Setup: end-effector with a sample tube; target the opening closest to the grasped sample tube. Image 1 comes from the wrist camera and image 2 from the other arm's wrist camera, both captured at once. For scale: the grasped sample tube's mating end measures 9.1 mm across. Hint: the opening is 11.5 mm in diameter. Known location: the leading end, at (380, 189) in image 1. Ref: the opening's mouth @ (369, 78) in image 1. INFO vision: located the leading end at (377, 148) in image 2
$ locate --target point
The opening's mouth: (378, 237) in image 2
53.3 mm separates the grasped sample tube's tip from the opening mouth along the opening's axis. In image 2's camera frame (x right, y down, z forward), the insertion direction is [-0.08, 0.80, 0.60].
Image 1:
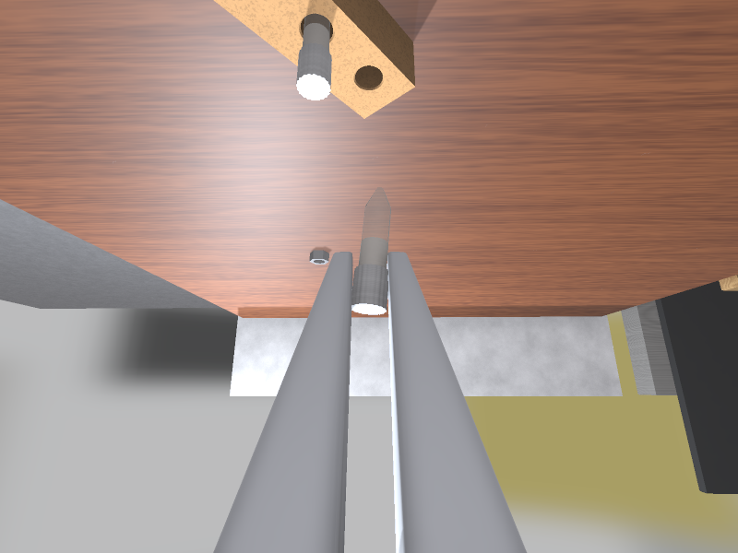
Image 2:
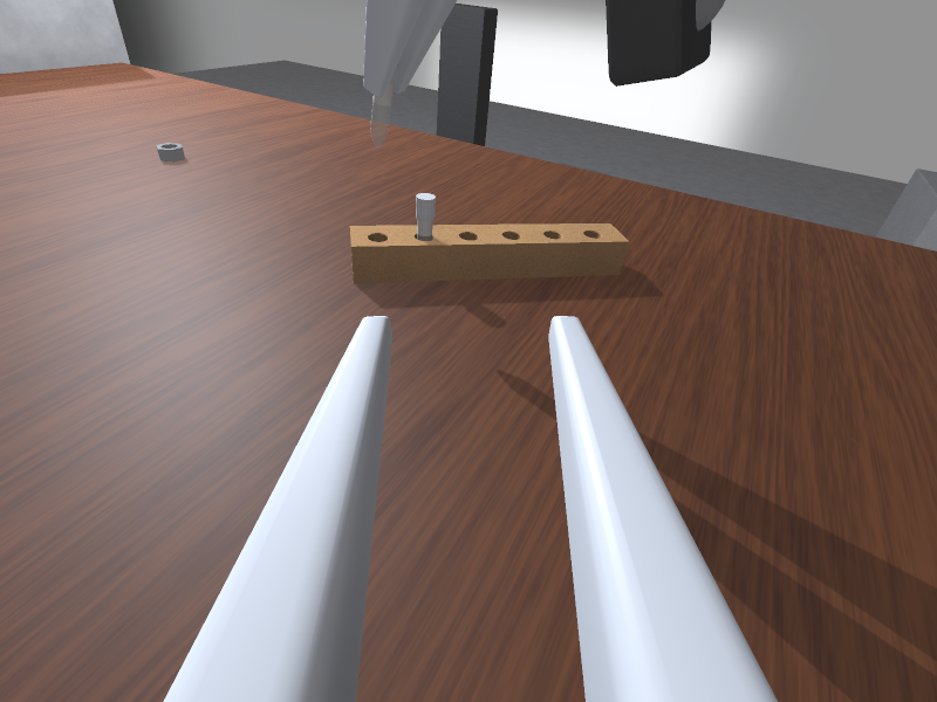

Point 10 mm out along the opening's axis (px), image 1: (369, 98)
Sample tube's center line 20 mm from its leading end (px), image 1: (375, 238)
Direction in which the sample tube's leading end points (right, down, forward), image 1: [0.09, -0.92, 0.38]
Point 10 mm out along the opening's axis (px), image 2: (377, 221)
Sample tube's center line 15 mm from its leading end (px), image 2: (380, 117)
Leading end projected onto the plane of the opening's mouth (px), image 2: (379, 241)
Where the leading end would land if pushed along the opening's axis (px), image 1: (379, 70)
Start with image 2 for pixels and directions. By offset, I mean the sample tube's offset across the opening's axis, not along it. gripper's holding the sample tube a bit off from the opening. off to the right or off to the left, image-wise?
to the right
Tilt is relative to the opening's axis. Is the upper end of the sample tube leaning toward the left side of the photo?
No
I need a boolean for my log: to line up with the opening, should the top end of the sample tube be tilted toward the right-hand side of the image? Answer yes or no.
no
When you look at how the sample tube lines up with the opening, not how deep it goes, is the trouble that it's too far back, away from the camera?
No
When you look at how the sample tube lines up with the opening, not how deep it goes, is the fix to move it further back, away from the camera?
Yes
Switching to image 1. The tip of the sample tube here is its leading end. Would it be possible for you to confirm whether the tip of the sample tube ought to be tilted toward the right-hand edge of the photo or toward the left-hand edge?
It ought to be tilted toward the left-hand edge.
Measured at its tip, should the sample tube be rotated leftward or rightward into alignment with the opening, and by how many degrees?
Leftward, 5°
